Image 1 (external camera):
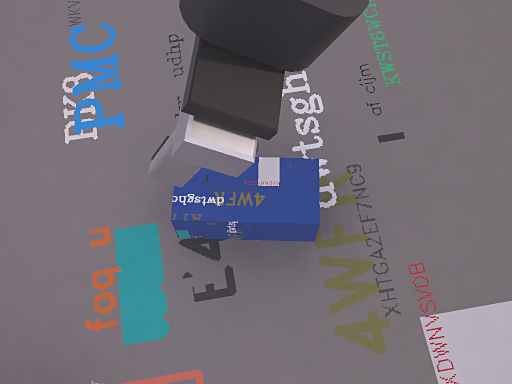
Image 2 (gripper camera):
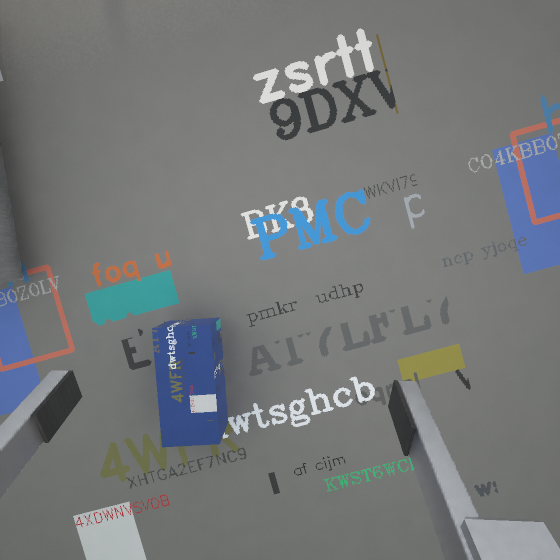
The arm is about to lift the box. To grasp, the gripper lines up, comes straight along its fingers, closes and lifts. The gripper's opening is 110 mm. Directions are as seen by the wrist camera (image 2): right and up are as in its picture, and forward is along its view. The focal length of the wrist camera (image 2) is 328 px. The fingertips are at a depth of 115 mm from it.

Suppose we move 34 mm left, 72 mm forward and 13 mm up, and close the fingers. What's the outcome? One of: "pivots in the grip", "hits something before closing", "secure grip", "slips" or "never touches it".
secure grip

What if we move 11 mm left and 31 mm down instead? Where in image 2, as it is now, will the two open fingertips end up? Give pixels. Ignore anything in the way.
(46, 469) and (358, 481)

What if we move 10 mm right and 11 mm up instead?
(106, 351) and (419, 360)

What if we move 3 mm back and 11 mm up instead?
(72, 354) and (393, 363)

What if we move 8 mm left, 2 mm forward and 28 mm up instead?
(60, 304) and (366, 312)
